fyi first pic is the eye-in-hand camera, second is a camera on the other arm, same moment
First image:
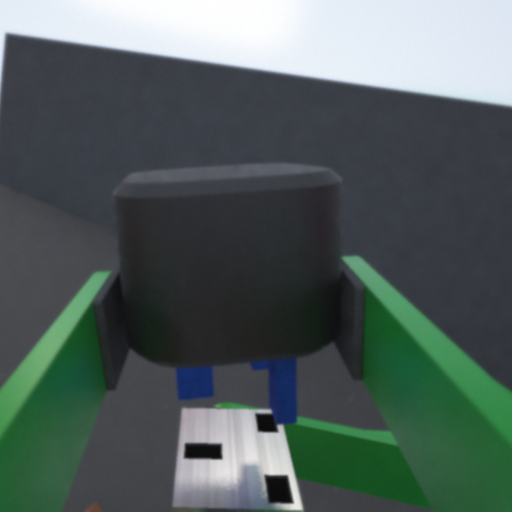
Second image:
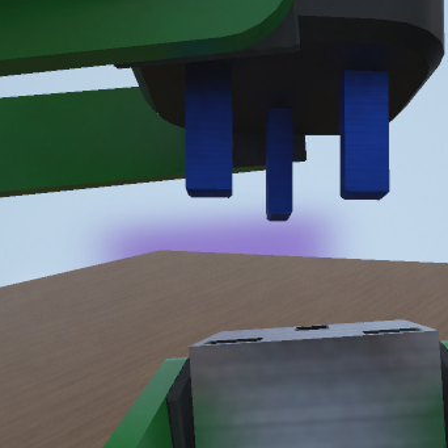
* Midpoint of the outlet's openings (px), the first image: [233, 451]
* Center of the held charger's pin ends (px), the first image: [228, 392]
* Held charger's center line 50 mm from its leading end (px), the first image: [217, 171]
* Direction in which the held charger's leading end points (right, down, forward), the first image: [0.06, 0.98, 0.21]
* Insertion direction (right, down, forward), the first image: [0.01, 0.96, 0.27]
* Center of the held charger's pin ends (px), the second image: [282, 209]
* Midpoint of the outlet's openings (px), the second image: [312, 331]
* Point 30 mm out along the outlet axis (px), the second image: [299, 137]
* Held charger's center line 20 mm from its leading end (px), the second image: [281, 84]
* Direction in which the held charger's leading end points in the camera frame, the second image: [0.01, 1.00, -0.03]
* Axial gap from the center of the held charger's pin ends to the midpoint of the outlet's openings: 19.4 mm
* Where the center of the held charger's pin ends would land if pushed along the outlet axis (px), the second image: [290, 331]
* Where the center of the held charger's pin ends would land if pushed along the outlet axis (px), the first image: [227, 461]
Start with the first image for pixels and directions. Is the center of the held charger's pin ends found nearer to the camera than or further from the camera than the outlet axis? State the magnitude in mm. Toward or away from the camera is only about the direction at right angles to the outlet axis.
Nearer, 3.5 mm
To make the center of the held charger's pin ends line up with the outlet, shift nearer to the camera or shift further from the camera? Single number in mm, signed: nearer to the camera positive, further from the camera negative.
-3.5
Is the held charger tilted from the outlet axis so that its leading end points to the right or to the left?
Right
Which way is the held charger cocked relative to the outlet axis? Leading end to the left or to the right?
Right
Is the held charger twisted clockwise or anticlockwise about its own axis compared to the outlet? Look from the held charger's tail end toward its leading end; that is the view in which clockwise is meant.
Anticlockwise
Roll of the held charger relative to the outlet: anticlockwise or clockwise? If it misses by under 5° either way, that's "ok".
Anticlockwise
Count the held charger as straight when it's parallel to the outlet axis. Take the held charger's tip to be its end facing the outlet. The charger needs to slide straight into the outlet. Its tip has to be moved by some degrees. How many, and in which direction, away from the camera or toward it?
3 degrees, away from the camera.
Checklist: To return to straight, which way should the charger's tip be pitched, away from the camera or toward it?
The tip should be pitched 3° away from the camera.
